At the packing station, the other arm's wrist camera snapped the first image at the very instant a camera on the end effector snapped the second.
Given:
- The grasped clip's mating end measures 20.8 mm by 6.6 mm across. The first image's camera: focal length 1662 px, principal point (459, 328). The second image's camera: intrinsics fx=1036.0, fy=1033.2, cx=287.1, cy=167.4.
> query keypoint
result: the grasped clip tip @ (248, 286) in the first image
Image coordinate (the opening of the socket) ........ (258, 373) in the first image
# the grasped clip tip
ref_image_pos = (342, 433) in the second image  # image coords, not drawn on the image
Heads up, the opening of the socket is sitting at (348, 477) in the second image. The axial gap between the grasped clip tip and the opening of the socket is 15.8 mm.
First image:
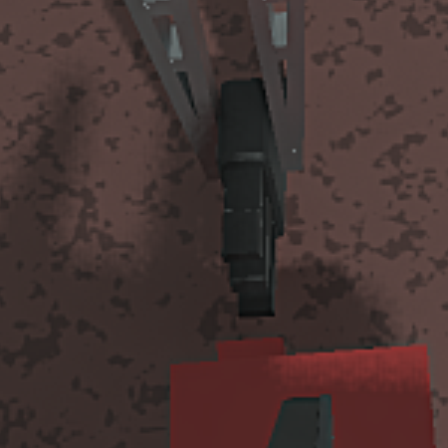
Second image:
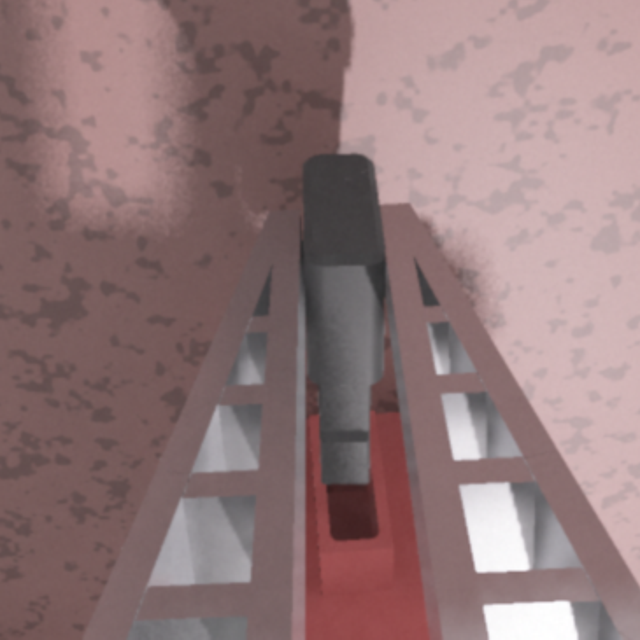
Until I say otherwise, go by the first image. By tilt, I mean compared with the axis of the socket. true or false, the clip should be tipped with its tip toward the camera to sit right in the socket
false

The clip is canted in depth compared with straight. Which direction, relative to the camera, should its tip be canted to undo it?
Away from the camera

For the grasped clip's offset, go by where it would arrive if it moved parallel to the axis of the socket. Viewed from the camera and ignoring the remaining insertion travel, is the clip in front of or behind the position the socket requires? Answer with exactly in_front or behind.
in_front

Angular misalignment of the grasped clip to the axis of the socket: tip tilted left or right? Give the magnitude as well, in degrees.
Left, 3 degrees

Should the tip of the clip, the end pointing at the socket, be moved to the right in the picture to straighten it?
Yes

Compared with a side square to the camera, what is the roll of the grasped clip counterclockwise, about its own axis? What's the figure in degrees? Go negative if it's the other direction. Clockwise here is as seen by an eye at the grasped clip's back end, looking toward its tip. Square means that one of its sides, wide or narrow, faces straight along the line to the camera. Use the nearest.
-10

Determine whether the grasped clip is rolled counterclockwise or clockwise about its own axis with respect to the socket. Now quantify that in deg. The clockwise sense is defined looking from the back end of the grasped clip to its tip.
Clockwise, 2 degrees

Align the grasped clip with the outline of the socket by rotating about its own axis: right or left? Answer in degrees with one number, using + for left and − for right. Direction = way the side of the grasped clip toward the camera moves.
-2
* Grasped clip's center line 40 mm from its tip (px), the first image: (254, 121)
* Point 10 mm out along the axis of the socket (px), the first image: (256, 323)
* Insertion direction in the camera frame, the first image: [0.08, 0.88, -0.48]
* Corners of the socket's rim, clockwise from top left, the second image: (320, 423), (365, 420), (380, 538), (330, 541)
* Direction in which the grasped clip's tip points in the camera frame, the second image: [0.03, 0.86, 0.52]
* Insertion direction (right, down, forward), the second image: [0.06, 0.78, 0.63]
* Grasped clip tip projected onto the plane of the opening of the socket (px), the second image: (344, 496)
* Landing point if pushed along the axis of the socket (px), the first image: (250, 365)

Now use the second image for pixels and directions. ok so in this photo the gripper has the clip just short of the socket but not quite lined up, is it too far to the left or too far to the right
too far to the left

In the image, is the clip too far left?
Yes
